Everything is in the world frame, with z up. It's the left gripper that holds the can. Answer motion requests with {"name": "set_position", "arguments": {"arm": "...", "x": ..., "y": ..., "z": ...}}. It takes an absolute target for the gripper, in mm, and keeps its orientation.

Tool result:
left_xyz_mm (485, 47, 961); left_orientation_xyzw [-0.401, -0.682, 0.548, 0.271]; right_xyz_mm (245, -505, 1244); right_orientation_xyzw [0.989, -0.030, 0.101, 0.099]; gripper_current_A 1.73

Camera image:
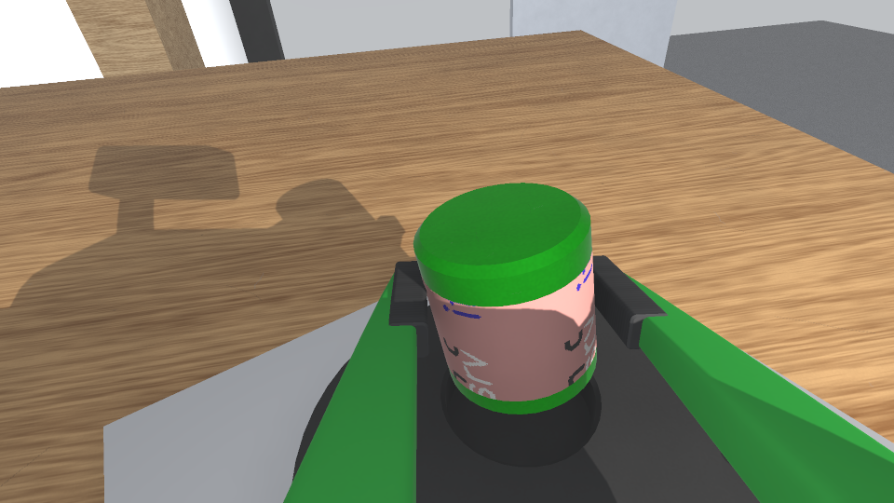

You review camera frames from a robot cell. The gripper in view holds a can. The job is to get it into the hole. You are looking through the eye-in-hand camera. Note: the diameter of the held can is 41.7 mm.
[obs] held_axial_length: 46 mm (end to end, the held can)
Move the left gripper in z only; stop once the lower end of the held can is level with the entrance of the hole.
{"name": "set_position", "arguments": {"arm": "left", "x": 485, "y": 47, "z": 949}}

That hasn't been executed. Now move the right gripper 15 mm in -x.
{"name": "set_position", "arguments": {"arm": "right", "x": 230, "y": -505, "z": 1244}}
